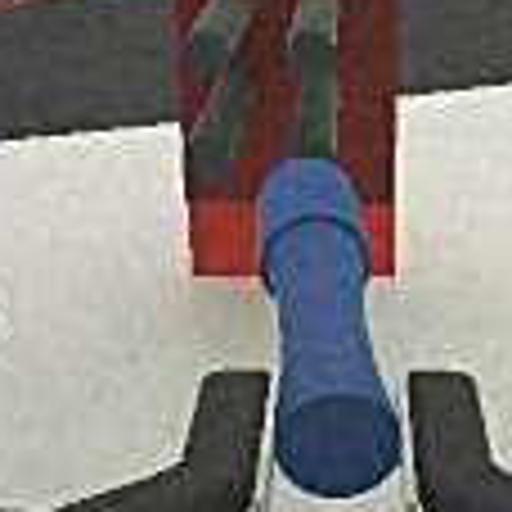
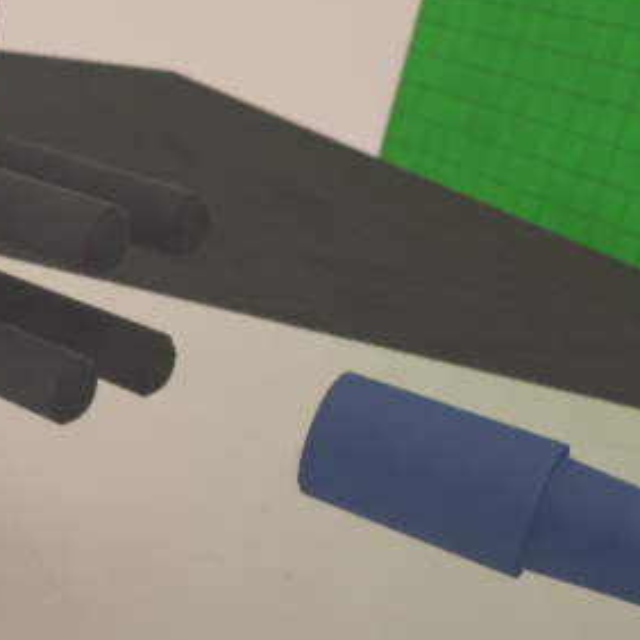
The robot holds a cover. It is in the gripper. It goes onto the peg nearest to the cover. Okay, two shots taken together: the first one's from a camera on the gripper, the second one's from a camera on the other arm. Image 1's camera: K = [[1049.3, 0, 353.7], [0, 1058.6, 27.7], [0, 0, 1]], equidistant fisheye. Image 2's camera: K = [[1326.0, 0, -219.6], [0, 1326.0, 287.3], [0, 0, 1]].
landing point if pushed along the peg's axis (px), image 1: [312, 158]
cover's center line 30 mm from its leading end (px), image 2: [612, 537]
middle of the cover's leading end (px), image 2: [325, 432]
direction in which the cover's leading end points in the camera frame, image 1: [-0.09, -0.21, 0.97]
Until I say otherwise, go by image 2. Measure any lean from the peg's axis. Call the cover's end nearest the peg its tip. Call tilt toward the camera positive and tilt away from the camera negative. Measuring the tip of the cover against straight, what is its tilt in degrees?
+4.8°
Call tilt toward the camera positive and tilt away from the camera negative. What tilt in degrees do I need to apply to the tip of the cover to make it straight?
-4.8°
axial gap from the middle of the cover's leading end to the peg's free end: 21.5 mm
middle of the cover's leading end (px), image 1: [307, 203]
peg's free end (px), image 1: [310, 158]
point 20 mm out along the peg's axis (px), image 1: [305, 200]
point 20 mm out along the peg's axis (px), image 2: [311, 428]
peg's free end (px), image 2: [162, 368]
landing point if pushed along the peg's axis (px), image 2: [163, 367]
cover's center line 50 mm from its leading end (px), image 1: [328, 365]
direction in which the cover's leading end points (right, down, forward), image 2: [-0.75, -0.30, 0.59]
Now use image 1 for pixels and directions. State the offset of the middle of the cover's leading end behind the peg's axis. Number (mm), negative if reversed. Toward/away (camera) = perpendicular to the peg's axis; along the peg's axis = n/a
-0.1
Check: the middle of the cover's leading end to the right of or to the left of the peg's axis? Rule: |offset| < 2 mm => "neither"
neither
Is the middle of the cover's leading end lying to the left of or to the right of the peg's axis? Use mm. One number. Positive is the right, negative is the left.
0.3
